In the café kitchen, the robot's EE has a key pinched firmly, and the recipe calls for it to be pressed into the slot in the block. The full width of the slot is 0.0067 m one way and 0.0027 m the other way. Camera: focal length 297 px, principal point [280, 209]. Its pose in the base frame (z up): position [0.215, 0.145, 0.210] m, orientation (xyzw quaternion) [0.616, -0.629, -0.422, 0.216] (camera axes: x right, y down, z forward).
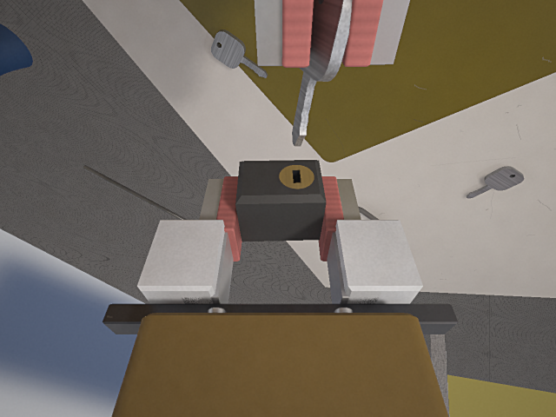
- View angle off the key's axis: 64°
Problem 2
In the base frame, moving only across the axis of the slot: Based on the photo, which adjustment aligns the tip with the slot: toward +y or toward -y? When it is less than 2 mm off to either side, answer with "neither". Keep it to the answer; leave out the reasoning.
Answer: neither
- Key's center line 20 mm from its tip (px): [309, 82]
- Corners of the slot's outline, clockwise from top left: [292, 170], [299, 170], [301, 183], [293, 183]
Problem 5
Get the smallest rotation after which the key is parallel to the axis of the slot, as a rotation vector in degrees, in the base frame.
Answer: [-1, -12, 6]
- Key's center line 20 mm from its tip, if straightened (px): [299, 86]
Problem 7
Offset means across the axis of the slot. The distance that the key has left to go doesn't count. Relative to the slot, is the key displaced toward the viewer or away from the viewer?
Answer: Away from the viewer
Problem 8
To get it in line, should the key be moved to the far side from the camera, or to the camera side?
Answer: To the camera side, 4 mm.
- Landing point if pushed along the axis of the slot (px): [295, 168]
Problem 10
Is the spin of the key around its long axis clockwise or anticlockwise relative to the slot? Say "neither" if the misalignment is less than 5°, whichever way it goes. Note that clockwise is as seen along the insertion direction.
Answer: Anticlockwise
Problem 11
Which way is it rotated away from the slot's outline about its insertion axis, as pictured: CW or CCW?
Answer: CCW
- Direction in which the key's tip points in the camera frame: [-0.15, 0.76, 0.63]
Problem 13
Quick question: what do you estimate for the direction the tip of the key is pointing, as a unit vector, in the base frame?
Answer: [-0.93, 0.22, 0.30]
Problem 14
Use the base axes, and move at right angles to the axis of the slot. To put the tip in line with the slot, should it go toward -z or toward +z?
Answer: +z
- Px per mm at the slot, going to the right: 2.9
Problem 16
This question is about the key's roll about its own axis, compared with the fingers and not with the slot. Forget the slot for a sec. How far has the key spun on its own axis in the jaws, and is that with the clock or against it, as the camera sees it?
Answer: 17 degrees against the clock
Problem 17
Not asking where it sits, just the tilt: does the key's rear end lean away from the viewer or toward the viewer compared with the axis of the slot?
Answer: Away
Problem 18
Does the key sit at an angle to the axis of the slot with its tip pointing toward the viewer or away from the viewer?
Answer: Toward
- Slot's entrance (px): [296, 176]
